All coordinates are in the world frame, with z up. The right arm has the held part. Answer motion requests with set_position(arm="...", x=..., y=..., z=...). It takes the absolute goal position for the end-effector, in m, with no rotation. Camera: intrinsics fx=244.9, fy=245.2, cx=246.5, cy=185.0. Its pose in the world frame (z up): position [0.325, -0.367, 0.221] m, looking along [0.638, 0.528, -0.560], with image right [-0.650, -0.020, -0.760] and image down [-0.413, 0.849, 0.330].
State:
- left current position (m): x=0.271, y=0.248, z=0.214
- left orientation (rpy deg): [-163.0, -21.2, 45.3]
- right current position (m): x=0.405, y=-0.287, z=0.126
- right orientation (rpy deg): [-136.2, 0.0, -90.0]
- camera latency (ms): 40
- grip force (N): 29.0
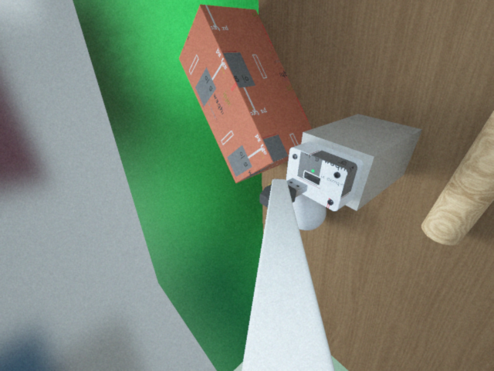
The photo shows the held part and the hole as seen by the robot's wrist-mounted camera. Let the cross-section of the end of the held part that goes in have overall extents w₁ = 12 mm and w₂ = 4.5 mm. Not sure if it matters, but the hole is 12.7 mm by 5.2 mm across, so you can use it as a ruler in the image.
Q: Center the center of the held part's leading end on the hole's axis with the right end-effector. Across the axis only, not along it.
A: set_position(arm="right", x=0.405, y=-0.287, z=0.126)
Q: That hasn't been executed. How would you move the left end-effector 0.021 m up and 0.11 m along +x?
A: set_position(arm="left", x=0.381, y=0.248, z=0.235)
